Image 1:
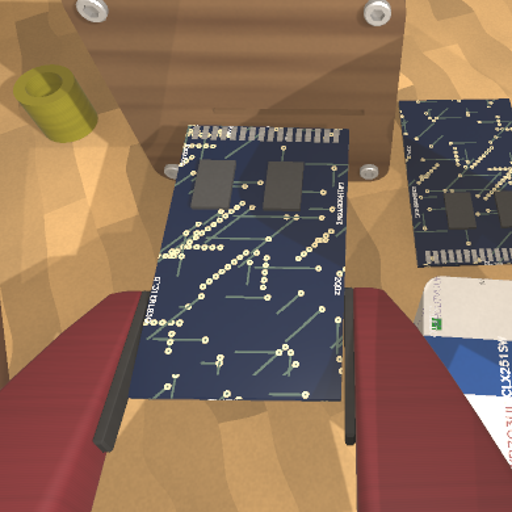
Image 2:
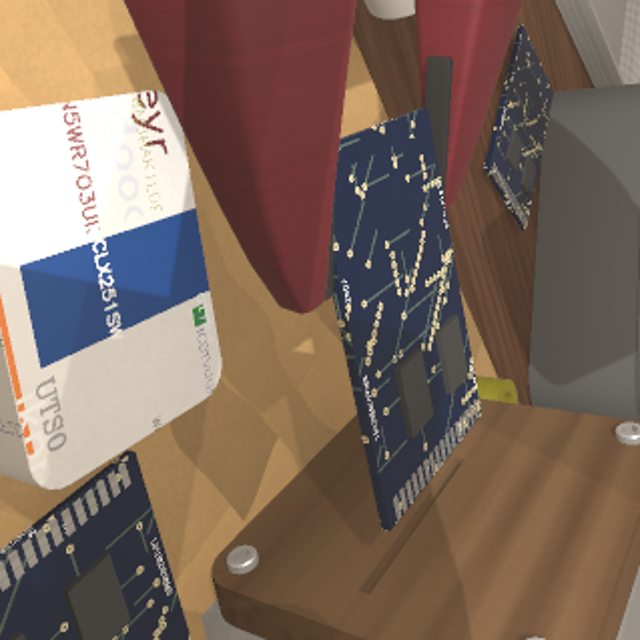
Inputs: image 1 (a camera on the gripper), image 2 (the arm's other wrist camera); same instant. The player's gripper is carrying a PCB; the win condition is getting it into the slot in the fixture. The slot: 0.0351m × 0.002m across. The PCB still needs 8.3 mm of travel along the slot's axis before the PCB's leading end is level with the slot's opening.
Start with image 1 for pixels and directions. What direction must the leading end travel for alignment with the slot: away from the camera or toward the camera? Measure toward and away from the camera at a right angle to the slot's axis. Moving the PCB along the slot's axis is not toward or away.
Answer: Away
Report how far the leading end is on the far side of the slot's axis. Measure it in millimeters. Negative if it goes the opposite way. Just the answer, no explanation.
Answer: -3
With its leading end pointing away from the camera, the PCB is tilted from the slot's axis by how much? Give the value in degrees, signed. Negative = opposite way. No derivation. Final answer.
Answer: -2.5
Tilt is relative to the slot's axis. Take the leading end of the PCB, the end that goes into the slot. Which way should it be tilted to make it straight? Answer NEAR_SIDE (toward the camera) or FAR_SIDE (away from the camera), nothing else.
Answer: FAR_SIDE
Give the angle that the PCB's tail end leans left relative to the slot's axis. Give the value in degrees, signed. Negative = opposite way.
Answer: +1.1
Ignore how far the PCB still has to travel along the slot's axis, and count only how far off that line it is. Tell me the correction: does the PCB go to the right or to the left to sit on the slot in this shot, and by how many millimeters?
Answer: To the right, 4 millimeters
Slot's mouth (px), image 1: (289, 111)
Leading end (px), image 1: (269, 128)
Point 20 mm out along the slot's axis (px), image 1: (283, 181)
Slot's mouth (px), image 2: (417, 518)
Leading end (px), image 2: (437, 466)
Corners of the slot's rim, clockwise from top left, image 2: (454, 457), (464, 459), (369, 594), (358, 590)
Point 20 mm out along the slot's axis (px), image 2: (397, 410)
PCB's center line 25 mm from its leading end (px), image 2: (410, 324)
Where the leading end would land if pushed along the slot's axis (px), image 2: (444, 510)
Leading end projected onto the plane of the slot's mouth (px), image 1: (272, 100)
